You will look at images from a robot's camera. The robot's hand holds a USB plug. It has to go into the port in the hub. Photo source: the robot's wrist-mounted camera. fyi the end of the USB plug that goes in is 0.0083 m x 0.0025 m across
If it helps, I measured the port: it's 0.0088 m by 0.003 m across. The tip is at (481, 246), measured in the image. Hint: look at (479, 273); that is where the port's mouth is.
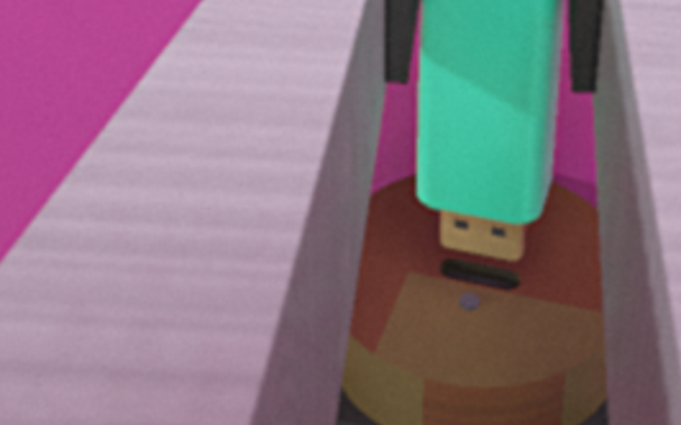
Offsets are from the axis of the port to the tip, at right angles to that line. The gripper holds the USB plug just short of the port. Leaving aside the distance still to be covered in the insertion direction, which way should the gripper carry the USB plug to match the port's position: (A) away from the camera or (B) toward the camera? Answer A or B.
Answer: A

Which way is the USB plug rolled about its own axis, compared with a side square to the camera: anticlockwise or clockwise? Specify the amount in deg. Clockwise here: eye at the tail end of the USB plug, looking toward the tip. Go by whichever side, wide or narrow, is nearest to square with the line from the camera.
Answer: 12° clockwise

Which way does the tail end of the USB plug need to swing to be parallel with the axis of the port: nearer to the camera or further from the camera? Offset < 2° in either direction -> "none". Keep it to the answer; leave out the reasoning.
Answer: none

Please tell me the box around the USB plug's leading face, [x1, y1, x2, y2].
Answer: [439, 232, 523, 261]

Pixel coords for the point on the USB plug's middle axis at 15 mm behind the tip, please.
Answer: (488, 119)

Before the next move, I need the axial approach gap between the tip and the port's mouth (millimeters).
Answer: 9.5

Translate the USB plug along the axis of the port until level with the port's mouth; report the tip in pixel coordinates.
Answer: (477, 320)
